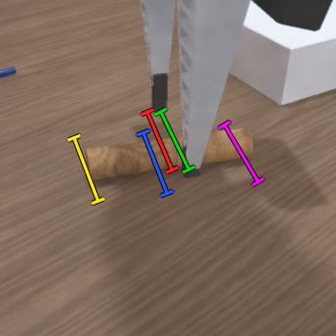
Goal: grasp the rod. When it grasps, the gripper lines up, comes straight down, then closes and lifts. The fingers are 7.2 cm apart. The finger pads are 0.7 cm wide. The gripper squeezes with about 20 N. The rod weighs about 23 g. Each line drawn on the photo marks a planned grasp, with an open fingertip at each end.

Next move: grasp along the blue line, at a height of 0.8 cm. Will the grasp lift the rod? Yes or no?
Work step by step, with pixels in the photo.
Open fingertips: (143, 132) and (167, 193)
Way in: clear.
The fingers overlap it by 1.2 cm from their tips.
Width at the pads: 2.0 cm
Once gripped, the pads press on it head-on.
Weight: about 23 g
Center of mass: (169, 153), 1.2 cm horizontally from the middle of where it's gripped
The pads can hold that.
Answer: Yes
